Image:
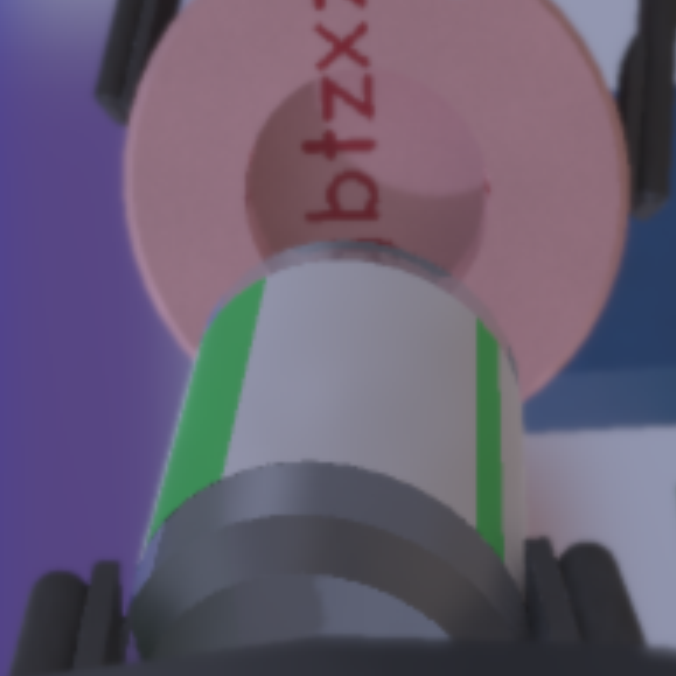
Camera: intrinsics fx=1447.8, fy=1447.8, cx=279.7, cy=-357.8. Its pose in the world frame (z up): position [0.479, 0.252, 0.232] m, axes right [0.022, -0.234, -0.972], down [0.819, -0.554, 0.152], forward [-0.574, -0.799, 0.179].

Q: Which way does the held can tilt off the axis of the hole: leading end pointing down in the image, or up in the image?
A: Up

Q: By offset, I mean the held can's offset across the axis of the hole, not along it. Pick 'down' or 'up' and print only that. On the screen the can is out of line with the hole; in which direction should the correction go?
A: up

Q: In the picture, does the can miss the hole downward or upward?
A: It misses downward in the picture.

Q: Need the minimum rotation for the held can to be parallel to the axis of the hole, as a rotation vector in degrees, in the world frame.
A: [-4, 5, 20]

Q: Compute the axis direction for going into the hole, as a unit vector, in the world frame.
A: [-0.44, -0.89, 0.13]

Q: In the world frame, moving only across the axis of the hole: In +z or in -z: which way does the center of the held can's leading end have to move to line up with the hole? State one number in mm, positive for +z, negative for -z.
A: -0.1

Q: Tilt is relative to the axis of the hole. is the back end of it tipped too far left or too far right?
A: left

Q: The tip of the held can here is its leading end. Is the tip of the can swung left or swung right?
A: It's swung right.

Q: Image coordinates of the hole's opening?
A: (366, 194)

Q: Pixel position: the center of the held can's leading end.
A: (358, 367)

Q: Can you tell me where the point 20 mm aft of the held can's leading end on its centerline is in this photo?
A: (333, 584)

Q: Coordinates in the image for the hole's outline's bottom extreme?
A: (367, 324)

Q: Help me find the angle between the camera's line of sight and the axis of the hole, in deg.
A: 12.0°

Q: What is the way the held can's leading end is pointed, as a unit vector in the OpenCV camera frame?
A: [0.13, -0.20, 0.97]

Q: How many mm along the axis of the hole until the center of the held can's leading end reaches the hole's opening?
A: Unclear when looking along the axis: probably 45 to 63 mm. A look from the side would help.

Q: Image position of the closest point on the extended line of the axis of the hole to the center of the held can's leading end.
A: (355, 341)

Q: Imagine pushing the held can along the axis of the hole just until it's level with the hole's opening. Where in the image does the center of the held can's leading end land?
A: (368, 212)
